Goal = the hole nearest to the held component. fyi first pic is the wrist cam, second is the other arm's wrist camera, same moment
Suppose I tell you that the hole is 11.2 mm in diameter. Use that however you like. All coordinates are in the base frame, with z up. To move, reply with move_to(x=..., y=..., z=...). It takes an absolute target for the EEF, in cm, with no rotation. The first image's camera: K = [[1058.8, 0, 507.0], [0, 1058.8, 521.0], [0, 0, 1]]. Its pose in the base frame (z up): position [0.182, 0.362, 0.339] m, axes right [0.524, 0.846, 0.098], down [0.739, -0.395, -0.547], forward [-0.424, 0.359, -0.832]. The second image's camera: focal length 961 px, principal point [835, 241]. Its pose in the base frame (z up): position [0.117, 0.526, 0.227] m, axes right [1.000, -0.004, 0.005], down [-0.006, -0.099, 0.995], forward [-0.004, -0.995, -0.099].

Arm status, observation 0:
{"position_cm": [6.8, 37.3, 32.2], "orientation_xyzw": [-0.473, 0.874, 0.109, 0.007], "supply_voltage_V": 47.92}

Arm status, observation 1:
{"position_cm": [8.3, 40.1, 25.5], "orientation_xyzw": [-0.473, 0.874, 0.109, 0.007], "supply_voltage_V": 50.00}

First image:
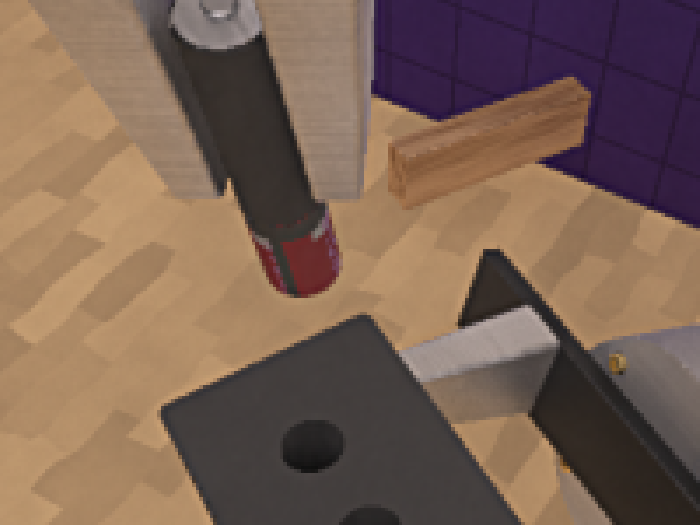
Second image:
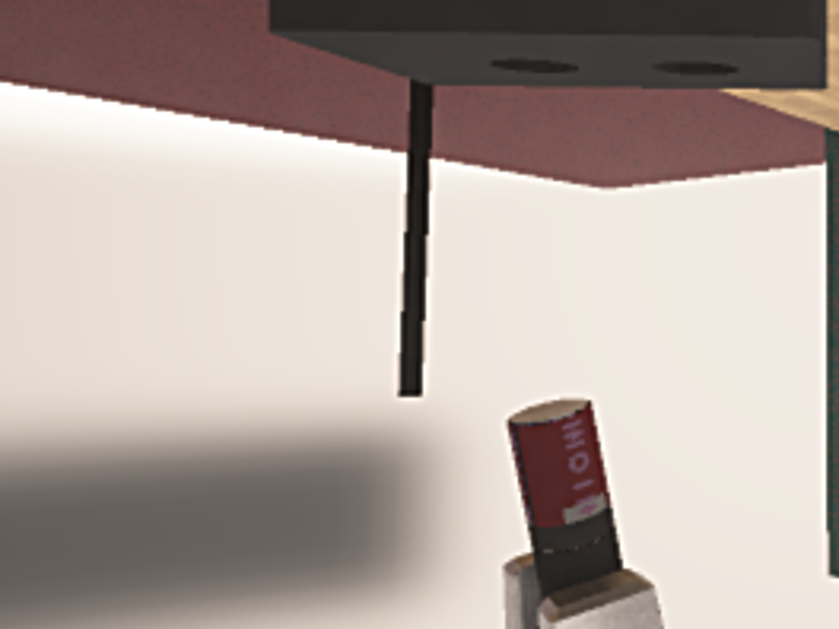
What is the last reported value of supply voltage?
50.00 V

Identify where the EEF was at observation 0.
[6.8, 37.3, 32.2]

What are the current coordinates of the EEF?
[8.3, 40.1, 25.5]
